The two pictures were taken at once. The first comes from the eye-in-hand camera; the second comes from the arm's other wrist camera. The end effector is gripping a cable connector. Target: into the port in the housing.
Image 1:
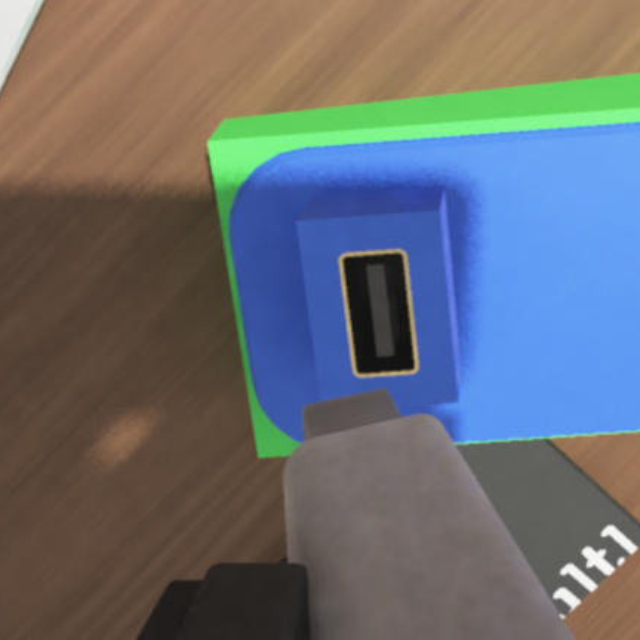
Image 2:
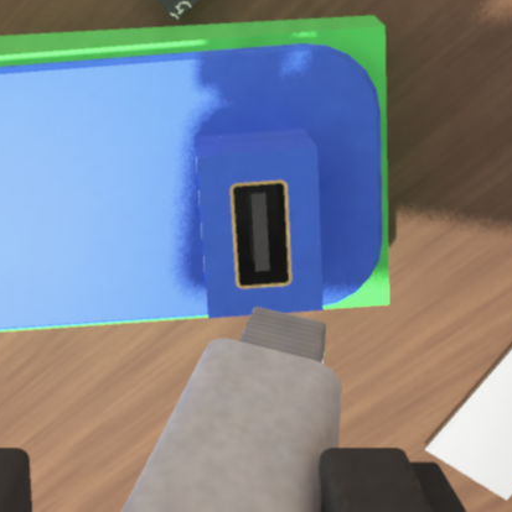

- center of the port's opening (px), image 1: (379, 314)
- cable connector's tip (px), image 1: (348, 481)
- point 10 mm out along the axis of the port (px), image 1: (366, 360)
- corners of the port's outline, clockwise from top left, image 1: (341, 256), (402, 252), (415, 370), (356, 374)
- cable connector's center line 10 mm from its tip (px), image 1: (380, 569)
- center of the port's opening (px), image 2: (261, 235)
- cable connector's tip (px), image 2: (287, 380)
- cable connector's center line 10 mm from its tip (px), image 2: (260, 465)
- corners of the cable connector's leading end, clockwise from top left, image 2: (254, 304), (326, 320), (319, 454), (251, 433)
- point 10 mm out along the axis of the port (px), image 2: (272, 271)
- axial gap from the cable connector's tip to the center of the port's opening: 28.9 mm
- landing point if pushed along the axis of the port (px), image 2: (250, 239)
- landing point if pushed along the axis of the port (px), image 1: (392, 308)
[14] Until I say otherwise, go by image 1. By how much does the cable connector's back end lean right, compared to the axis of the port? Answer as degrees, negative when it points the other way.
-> 20
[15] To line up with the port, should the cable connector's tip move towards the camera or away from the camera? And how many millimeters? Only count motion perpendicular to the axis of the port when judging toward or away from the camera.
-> away, 1.1 mm
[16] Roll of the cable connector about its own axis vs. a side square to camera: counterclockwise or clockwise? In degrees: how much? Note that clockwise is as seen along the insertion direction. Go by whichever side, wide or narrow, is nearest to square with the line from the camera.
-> clockwise, 15°
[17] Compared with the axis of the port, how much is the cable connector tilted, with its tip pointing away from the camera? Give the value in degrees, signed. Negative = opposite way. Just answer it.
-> 10
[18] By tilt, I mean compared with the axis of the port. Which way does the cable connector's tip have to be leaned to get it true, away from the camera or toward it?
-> Toward
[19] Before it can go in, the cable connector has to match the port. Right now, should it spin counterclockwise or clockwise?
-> counterclockwise
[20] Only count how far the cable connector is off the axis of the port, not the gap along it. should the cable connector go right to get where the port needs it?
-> no
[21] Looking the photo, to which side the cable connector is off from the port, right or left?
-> Right
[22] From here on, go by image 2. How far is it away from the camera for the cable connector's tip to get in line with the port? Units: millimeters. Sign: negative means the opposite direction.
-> -0.3
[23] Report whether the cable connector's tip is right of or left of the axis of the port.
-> left
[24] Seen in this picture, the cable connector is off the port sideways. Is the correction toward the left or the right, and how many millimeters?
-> Toward the right, 1.6 mm
